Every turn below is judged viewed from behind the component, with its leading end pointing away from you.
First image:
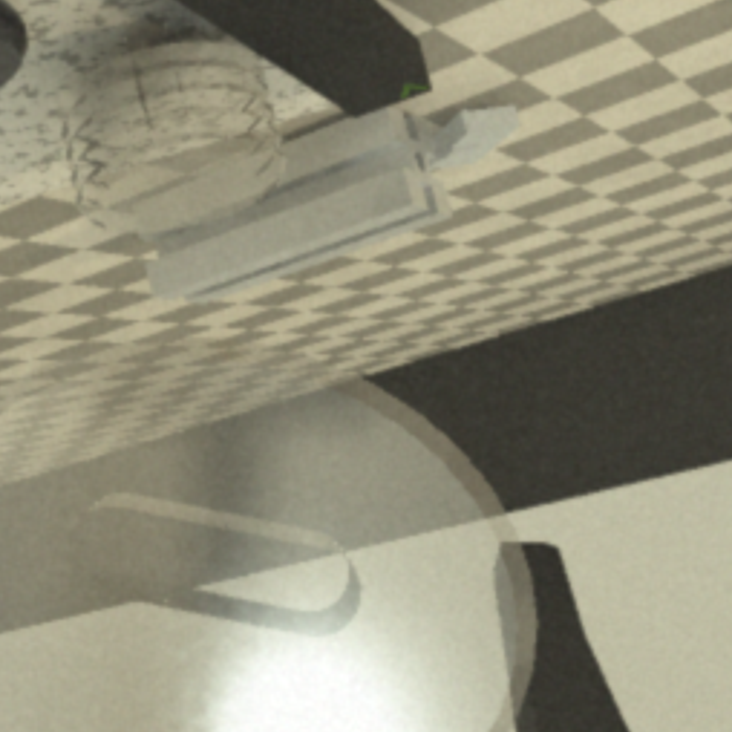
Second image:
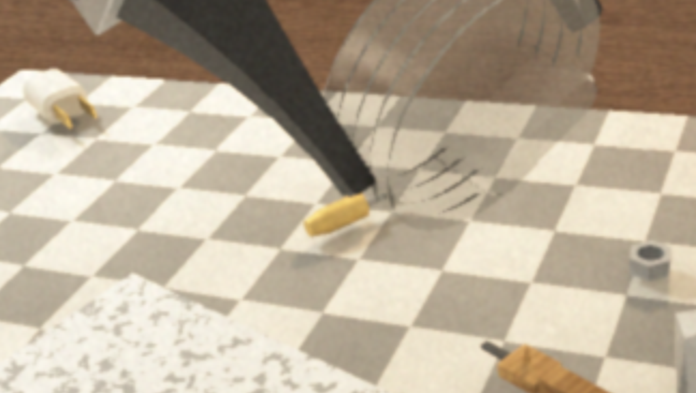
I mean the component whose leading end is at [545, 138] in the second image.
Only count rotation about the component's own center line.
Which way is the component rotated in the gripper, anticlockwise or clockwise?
clockwise
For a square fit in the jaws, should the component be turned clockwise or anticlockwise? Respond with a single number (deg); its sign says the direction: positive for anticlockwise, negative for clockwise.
11.5
